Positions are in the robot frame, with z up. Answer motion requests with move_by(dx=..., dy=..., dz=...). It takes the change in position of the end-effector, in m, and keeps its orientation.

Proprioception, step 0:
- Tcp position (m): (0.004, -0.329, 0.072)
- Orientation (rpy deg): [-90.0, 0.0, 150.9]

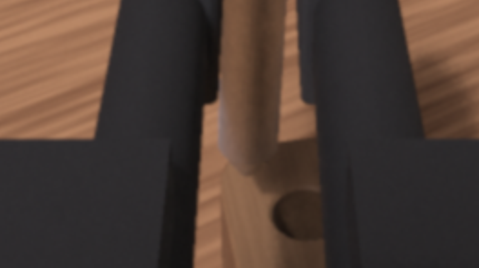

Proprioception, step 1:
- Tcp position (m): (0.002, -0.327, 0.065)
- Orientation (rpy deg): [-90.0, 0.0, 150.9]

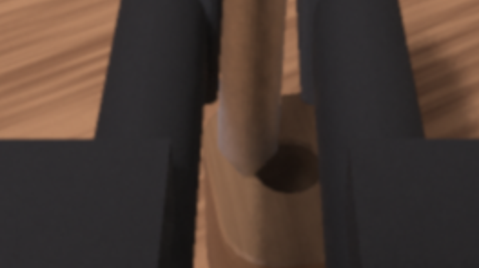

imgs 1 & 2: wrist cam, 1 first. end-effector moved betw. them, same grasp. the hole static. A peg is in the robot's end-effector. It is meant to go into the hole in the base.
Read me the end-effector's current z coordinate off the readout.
0.065 m

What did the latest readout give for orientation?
[-90.0, 0.0, 150.9]

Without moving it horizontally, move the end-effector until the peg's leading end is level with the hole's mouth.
move_by(dx=0.000, dy=0.000, dz=0.000)

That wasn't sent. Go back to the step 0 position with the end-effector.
move_by(dx=0.002, dy=-0.002, dz=0.007)
